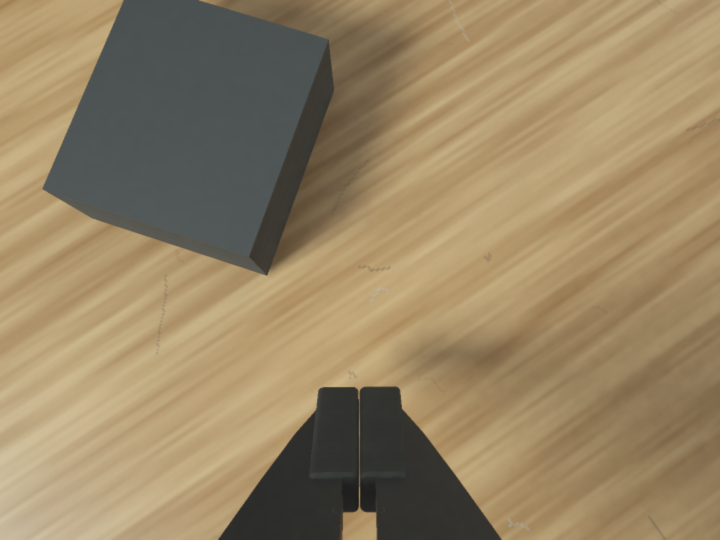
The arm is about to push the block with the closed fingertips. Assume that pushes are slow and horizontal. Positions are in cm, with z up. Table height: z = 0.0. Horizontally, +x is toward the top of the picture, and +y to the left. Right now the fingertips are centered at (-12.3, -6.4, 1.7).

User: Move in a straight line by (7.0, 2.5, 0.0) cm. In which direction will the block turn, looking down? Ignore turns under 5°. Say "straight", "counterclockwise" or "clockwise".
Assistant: counterclockwise

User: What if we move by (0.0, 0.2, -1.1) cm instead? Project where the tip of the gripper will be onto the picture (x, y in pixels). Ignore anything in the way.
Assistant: (352, 401)

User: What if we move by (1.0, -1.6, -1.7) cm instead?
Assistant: (431, 353)

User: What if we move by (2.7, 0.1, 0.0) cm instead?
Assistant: (354, 266)
